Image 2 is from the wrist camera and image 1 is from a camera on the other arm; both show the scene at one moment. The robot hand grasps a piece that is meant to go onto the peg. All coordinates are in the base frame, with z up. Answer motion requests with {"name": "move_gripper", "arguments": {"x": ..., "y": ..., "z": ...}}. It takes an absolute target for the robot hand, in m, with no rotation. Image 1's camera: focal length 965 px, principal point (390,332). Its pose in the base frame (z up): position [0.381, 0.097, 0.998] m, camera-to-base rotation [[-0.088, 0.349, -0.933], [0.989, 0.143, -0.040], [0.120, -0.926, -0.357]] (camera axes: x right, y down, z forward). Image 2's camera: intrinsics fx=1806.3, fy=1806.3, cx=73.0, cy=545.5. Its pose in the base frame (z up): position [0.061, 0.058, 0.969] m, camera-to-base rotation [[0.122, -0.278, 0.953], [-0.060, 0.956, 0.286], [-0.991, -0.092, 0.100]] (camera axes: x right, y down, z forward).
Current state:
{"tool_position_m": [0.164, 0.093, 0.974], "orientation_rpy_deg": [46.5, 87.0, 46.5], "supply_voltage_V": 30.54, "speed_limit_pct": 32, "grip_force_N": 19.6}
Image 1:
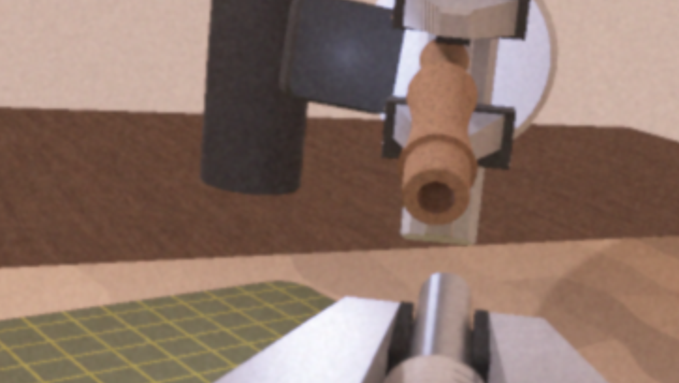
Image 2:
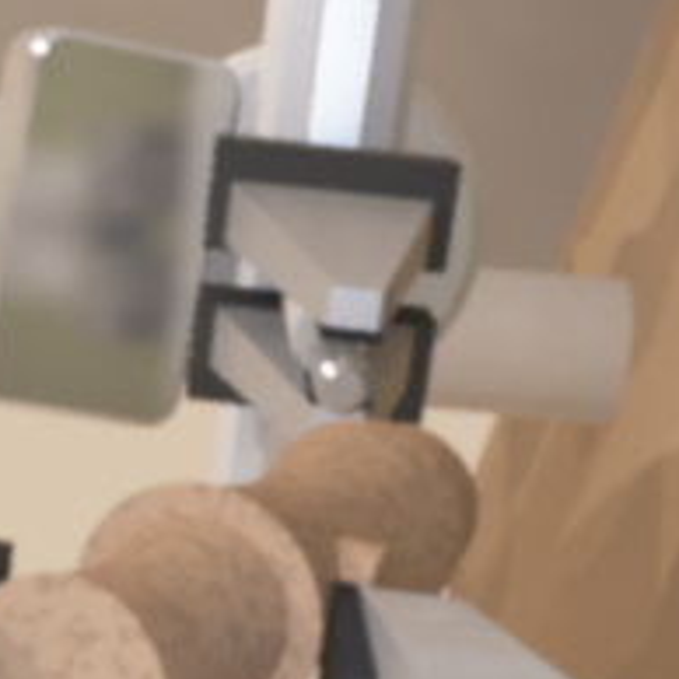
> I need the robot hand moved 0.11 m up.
{"name": "move_gripper", "arguments": {"x": 0.164, "y": 0.093, "z": 1.084}}

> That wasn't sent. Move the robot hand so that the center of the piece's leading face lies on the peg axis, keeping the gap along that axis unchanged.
{"name": "move_gripper", "arguments": {"x": 0.164, "y": 0.097, "z": 0.974}}
